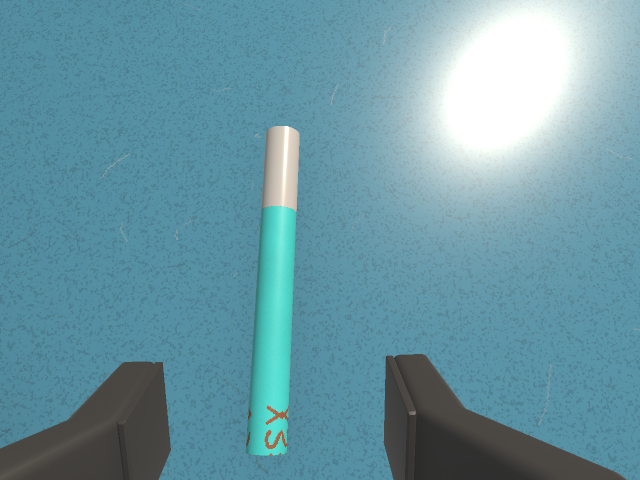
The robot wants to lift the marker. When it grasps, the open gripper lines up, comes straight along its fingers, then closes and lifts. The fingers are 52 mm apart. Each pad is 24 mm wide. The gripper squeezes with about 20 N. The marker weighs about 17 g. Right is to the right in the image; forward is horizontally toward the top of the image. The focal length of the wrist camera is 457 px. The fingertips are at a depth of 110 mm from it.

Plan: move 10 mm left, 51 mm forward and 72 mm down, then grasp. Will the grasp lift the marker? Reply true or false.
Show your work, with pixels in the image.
Open fingertips: (205, 269) and (328, 267)
Their height above the table: 15 mm
Way in: clear.
The fingers overlap it by 8 mm from their tips.
Width at the pads: 15 mm
Once gripped, the pads press on it about 5° from head-on.
Weight: about 17 g
Center of mass: (275, 276)
The pads can hold that.
Answer: true

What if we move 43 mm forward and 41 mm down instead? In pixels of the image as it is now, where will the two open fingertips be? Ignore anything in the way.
(213, 272) and (360, 269)

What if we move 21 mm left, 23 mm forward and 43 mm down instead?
(149, 327) and (300, 323)

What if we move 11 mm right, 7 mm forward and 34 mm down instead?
(235, 375) and (399, 371)

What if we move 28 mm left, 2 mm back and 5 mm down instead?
(58, 415) and (271, 408)
